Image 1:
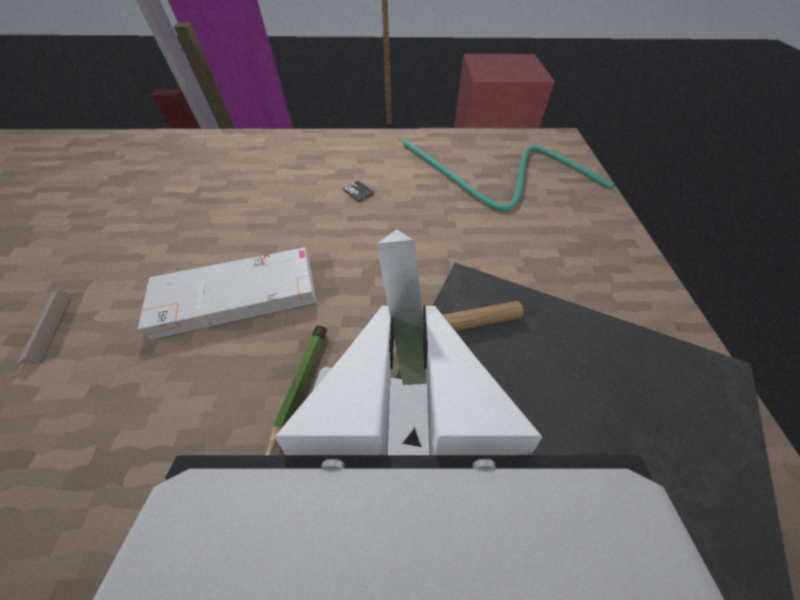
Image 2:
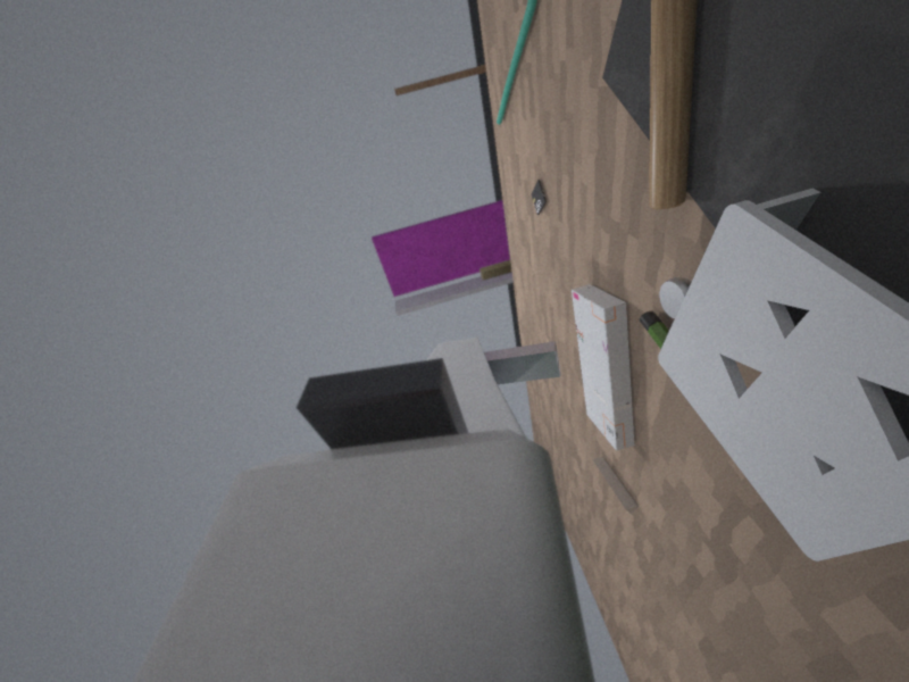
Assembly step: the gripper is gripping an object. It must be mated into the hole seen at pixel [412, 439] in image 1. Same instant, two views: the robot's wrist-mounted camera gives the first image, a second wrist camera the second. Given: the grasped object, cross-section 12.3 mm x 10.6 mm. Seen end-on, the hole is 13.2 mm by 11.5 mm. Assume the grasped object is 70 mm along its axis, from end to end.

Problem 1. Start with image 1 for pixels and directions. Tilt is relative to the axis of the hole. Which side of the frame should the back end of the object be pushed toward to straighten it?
Right

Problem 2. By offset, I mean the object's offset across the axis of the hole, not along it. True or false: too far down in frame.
False

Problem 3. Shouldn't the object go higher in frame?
No

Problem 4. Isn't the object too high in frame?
Yes

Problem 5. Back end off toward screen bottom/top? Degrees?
Toward screen top, 19°

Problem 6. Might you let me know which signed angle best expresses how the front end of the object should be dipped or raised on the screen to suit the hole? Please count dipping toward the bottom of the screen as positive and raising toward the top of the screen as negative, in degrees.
-19°

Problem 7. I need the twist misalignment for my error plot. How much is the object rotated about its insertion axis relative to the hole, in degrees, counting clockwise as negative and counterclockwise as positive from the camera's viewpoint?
10°

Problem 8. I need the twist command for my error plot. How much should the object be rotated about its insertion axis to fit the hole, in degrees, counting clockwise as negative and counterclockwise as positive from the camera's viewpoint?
-10°
